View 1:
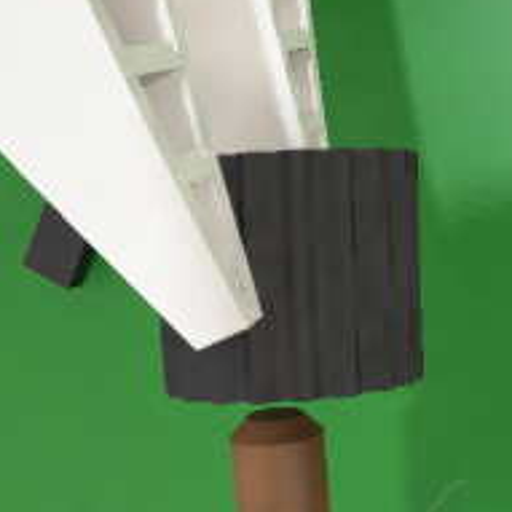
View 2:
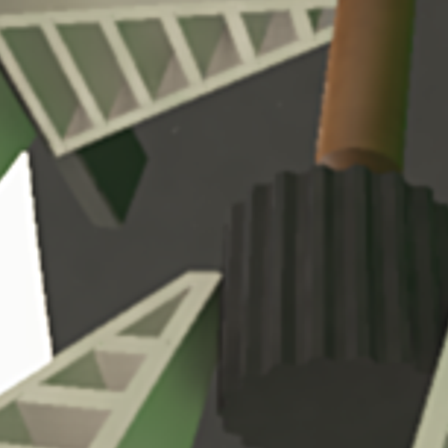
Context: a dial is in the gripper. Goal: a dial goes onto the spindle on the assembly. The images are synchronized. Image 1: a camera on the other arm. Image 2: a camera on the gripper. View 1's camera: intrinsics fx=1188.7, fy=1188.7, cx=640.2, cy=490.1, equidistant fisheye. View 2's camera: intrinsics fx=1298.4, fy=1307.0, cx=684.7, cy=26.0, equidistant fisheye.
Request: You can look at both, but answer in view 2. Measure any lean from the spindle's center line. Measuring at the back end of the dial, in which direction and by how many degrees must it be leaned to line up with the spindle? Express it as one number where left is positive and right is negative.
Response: +5°

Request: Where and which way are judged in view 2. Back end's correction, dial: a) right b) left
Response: b

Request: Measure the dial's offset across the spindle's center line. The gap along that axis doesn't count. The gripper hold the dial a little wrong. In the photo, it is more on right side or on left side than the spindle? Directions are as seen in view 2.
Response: Left side

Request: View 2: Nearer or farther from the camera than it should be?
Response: farther

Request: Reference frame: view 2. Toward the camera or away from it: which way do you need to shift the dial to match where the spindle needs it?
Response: Toward

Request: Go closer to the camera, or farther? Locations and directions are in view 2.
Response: Closer.

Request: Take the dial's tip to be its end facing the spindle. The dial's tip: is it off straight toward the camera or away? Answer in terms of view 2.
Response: Away, by 2°.
